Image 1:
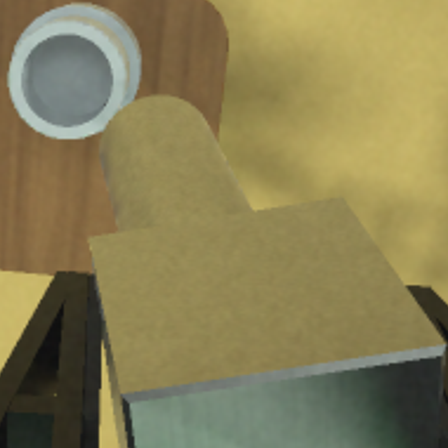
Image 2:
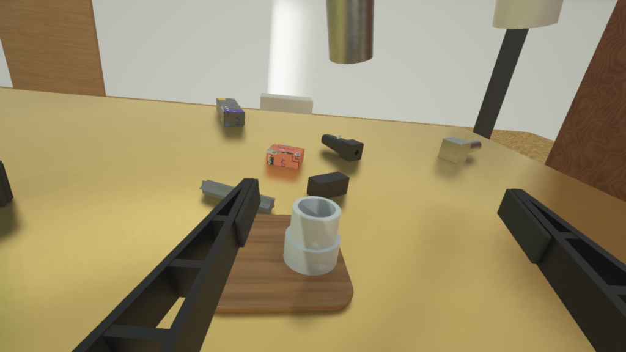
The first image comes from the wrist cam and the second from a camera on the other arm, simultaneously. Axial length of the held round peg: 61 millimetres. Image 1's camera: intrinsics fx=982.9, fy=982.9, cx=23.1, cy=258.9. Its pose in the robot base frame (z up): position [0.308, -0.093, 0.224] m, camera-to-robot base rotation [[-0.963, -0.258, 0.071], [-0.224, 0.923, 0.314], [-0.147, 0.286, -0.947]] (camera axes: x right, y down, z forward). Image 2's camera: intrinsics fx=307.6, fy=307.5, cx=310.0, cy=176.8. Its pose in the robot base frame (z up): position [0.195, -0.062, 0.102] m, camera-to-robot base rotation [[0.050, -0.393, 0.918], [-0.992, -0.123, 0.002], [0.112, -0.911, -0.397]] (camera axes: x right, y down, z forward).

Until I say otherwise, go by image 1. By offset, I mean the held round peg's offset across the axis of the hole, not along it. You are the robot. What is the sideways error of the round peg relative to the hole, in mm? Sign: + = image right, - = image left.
+18 mm
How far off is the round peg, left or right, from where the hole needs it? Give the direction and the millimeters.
18 mm right
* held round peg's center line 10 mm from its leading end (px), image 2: (350, 24)
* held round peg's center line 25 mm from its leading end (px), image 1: (193, 246)
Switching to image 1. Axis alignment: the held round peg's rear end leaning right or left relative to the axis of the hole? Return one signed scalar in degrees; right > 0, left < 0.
11
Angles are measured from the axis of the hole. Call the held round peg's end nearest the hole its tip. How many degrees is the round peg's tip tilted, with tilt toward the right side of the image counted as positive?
-11°
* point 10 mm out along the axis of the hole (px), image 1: (61, 87)
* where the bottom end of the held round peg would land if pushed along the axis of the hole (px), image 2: (324, 229)
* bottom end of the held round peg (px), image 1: (155, 148)
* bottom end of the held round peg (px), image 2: (350, 57)
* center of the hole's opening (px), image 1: (66, 81)
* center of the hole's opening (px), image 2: (317, 207)
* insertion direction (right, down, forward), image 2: [-0.11, 0.91, 0.40]
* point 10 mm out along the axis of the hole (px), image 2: (319, 188)
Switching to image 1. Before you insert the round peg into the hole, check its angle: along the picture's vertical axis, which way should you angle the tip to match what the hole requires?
Down
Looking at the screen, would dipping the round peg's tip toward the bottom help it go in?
Yes
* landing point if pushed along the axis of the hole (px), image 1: (162, 85)
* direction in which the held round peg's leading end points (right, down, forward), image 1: [-0.04, -0.51, 0.86]
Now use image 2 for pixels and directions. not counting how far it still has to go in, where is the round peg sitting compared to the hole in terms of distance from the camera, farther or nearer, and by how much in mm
nearer, 18 mm
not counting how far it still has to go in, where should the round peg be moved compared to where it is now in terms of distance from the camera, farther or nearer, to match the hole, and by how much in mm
farther, 18 mm
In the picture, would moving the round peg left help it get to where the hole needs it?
Yes
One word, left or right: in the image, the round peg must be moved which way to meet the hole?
left
